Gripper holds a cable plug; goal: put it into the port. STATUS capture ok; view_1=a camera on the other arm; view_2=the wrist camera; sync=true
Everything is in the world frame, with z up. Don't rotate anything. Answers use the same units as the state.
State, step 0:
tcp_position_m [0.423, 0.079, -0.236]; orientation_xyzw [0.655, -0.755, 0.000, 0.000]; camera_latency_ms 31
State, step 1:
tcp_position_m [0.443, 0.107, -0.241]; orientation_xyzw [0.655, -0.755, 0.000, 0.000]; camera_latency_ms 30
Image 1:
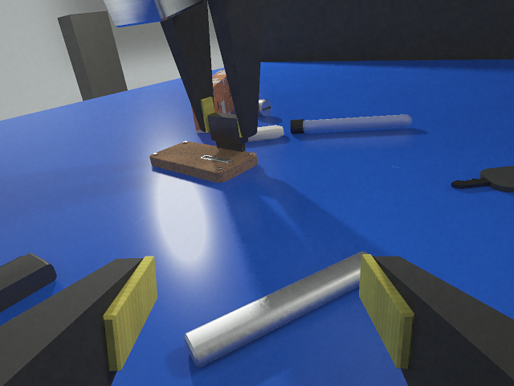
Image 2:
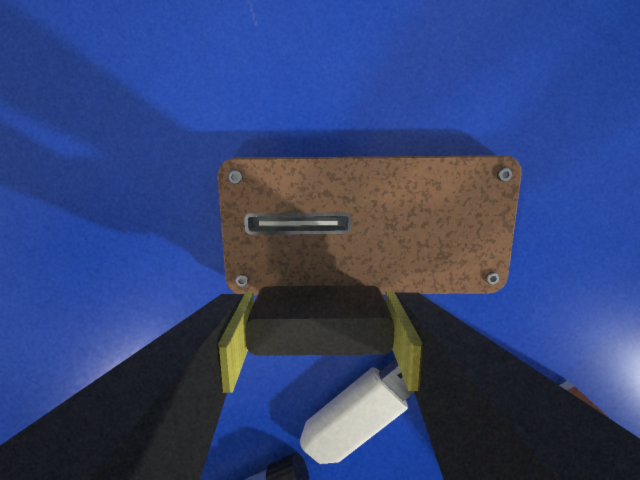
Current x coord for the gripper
0.443 m
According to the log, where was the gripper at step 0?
[0.423, 0.079, -0.236]
